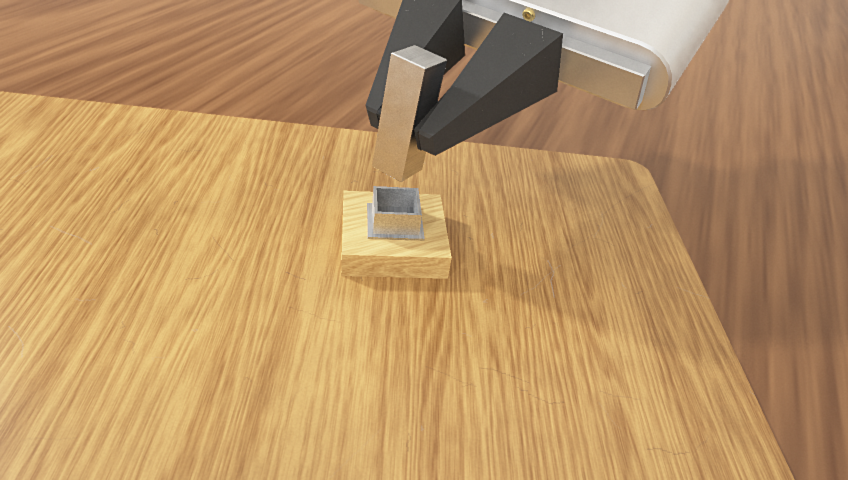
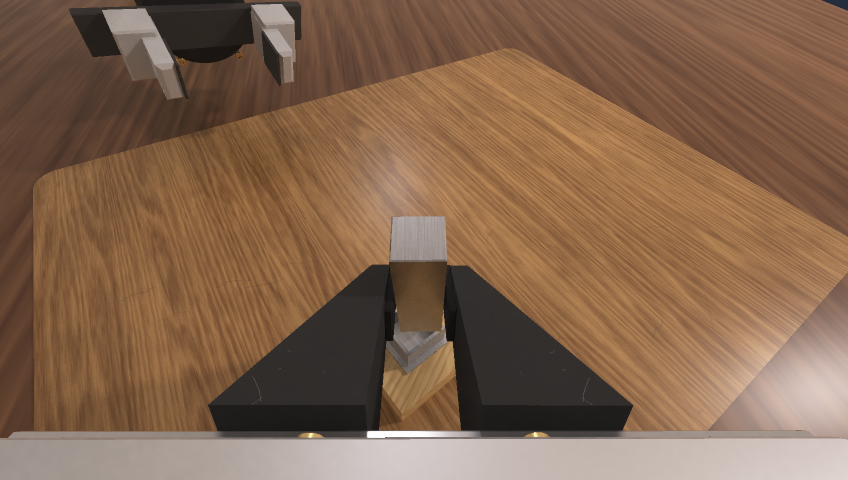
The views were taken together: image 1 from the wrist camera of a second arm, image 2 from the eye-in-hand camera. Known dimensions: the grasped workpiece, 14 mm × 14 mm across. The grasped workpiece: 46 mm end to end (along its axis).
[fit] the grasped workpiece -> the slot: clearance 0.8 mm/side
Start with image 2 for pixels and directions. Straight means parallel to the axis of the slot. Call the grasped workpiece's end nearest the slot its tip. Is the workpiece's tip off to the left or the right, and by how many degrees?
The right, 3°

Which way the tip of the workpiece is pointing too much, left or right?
It points too much to the right.

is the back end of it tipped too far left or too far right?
left

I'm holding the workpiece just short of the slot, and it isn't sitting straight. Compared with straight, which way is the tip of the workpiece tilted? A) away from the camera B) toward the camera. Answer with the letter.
A

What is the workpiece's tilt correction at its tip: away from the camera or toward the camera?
The tip needs 4° toward the camera.

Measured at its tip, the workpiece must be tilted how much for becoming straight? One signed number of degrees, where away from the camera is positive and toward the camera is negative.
-4°

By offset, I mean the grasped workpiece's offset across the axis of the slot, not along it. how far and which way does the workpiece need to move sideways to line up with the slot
2.9 mm left

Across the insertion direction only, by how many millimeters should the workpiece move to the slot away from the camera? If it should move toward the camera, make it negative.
+1.9 mm
